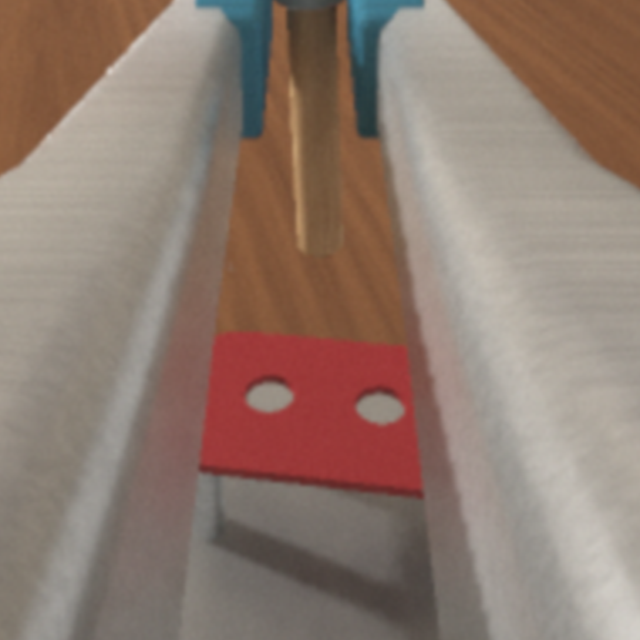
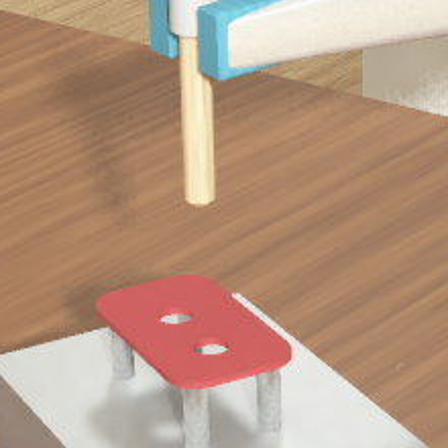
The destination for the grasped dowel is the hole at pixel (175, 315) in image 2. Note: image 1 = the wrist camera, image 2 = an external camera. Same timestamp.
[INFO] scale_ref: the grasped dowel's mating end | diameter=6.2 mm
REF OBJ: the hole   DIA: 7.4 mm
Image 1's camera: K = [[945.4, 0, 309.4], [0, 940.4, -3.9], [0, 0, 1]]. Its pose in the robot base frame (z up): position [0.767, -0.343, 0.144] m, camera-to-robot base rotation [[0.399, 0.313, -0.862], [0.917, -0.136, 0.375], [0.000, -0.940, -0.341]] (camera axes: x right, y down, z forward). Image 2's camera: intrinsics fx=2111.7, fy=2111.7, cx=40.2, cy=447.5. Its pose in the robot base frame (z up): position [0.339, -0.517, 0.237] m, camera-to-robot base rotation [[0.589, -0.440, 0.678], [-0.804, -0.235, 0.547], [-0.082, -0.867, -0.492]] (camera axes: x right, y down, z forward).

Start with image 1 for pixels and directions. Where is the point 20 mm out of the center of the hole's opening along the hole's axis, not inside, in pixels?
(384, 292)
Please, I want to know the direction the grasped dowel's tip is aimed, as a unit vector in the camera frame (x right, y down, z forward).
[0.04, 0.94, 0.34]
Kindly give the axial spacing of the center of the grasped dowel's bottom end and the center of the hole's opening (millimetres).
28.3 mm
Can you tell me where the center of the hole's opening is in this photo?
(380, 404)
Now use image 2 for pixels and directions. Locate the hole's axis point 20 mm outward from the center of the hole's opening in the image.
(170, 228)
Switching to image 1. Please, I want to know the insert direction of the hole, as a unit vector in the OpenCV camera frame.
[0.00, 0.94, 0.34]
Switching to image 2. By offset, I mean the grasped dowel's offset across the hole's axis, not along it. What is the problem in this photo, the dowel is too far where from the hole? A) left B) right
B
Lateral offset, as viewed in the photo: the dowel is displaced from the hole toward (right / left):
Right
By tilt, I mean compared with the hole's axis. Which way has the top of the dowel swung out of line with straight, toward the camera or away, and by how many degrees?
Toward the camera, 2°
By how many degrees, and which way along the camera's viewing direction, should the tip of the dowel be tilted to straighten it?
2° toward the camera
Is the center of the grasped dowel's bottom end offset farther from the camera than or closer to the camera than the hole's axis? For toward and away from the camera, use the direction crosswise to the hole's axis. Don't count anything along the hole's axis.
closer
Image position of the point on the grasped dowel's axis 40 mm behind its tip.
(194, 11)
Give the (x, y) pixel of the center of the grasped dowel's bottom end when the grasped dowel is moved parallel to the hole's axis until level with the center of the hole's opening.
(206, 328)
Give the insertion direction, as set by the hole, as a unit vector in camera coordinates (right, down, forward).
[0.08, 0.87, 0.49]
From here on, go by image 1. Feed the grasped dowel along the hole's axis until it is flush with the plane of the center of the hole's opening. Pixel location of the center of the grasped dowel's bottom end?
(319, 412)
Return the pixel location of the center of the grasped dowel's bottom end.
(320, 249)
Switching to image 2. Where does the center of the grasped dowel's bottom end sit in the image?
(199, 202)
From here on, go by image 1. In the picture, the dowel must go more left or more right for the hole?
More right
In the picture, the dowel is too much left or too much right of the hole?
Too much left
